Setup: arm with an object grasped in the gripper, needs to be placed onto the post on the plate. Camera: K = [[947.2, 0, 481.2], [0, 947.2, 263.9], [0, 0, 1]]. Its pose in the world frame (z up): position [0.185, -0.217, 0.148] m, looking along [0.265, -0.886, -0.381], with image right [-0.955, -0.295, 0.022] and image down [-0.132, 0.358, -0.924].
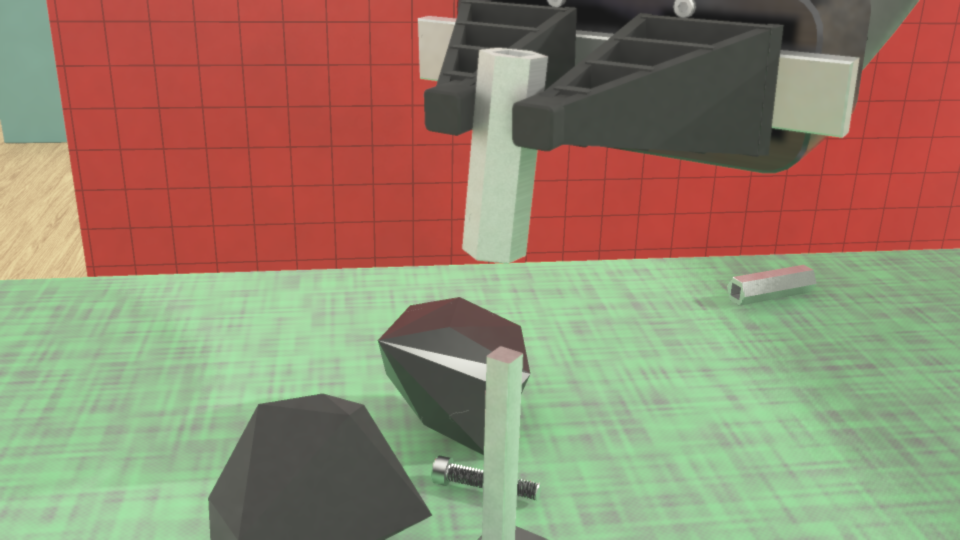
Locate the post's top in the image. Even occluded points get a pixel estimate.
x=504, y=354

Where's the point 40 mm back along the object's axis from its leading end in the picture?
x=512, y=69

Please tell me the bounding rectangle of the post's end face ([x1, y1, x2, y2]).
[485, 346, 523, 364]

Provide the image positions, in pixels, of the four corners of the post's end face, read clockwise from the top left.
x=485, y=356, x=500, y=346, x=523, y=353, x=509, y=364

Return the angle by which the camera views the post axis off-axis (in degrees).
62 deg

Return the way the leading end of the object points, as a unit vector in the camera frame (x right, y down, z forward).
[-0.09, 0.93, 0.35]

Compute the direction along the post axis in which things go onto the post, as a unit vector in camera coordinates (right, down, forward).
[-0.02, 0.92, 0.38]

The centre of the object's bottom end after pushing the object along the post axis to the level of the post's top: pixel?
x=490, y=358

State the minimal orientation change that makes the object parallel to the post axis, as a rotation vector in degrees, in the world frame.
[-3, 3, 0]

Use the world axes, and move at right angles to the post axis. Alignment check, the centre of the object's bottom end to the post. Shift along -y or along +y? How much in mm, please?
-y, 2.5 mm

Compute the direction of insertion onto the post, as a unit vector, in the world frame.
[0.00, 0.00, -1.00]

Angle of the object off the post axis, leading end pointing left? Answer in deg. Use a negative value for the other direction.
+4

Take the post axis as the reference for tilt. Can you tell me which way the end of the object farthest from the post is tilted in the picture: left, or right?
Right

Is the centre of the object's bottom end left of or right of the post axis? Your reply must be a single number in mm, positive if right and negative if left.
-3.2

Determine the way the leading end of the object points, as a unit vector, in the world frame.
[0.05, 0.05, -1.00]

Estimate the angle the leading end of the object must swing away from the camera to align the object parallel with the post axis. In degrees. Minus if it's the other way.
+2

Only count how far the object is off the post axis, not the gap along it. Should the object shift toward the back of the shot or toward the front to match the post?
Toward the back

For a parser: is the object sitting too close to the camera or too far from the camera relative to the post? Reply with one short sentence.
It is too close to the camera.
